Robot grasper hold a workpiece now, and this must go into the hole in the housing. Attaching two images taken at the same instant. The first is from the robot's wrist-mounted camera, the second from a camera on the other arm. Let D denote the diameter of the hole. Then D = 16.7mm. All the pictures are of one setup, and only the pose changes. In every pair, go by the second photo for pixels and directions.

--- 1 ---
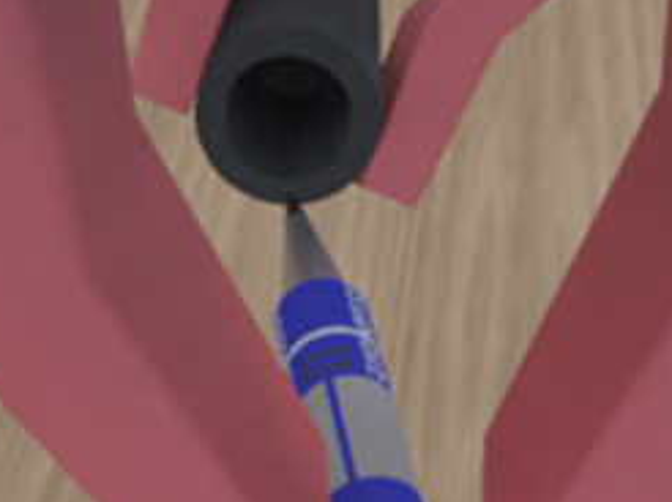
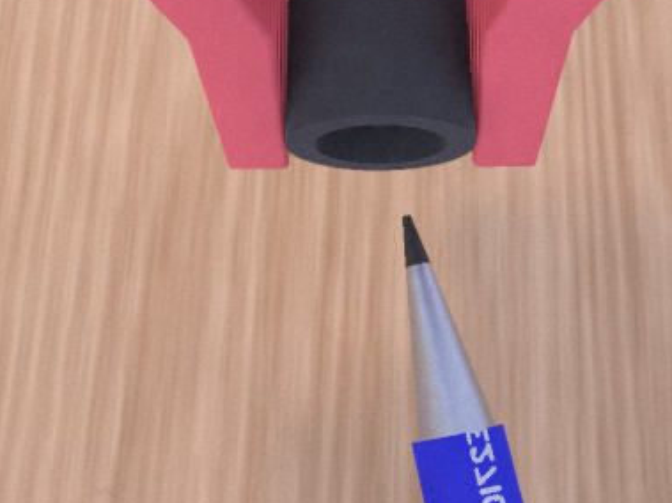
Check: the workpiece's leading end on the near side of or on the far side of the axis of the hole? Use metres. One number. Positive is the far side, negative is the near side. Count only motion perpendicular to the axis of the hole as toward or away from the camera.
+0.0061
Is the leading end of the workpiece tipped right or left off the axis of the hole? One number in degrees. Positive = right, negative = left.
-11
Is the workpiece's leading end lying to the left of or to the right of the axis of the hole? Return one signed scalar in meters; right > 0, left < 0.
+0.0031
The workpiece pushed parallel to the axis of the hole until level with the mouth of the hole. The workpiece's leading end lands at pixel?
(404, 158)

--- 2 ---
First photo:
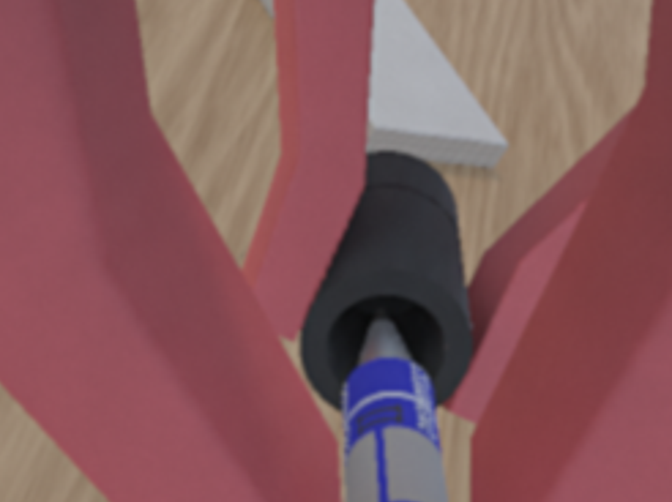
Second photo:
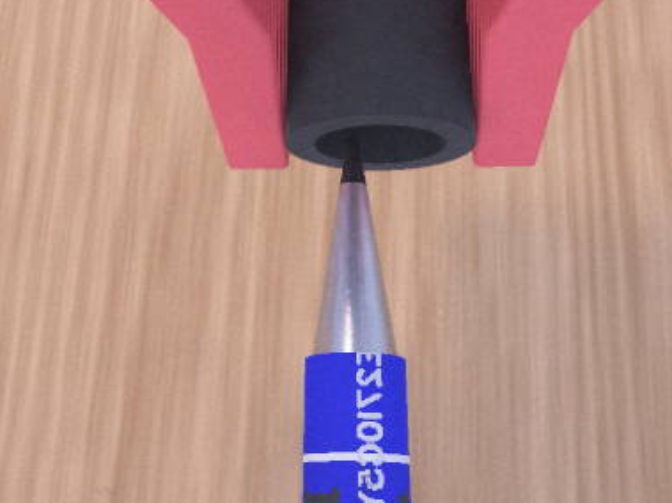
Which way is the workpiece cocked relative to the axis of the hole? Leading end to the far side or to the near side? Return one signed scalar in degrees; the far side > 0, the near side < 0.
+4
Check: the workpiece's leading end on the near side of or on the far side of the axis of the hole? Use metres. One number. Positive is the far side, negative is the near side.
-0.0048
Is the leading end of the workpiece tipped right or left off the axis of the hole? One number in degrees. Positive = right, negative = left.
0
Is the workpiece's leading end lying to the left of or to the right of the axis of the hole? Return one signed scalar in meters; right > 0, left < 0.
-0.0034
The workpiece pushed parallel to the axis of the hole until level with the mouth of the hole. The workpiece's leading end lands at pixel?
(352, 133)

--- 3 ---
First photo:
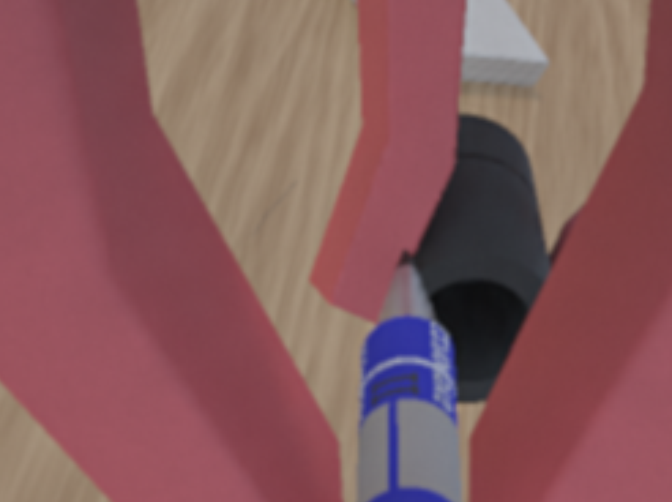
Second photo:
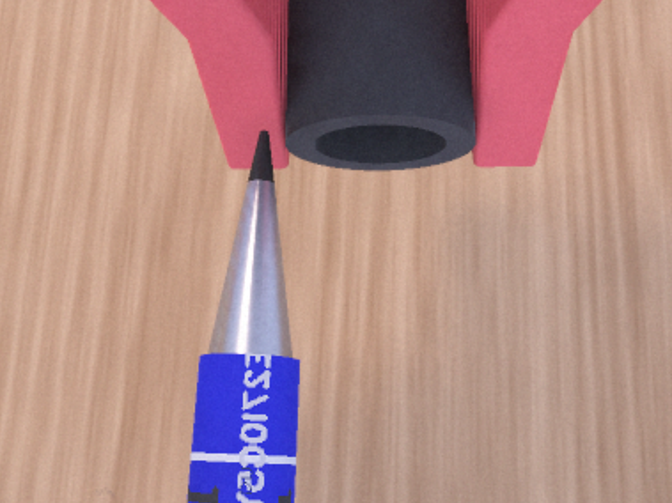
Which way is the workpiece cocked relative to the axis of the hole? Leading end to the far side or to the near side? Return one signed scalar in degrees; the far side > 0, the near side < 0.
+1
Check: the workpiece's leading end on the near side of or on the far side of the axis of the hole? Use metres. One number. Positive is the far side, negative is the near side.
-0.0058
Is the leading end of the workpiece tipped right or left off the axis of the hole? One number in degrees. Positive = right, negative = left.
+1
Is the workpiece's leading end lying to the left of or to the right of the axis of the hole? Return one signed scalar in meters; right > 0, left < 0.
-0.0143
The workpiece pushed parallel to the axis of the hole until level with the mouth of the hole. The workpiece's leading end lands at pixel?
(264, 130)
